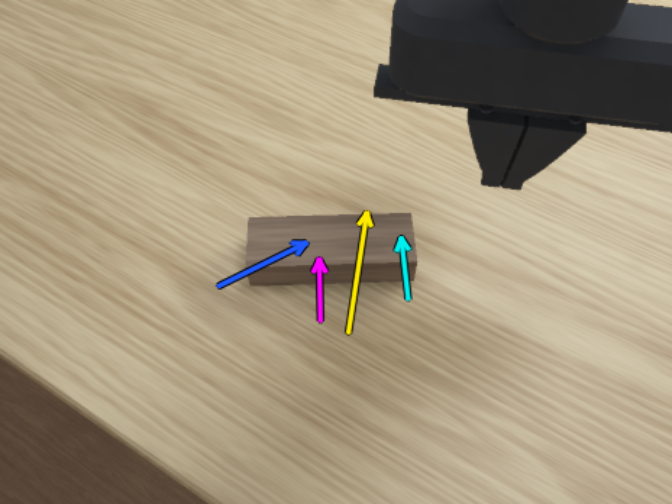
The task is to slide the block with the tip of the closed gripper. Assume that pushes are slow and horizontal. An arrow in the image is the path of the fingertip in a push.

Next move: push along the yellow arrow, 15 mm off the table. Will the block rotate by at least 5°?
Yes
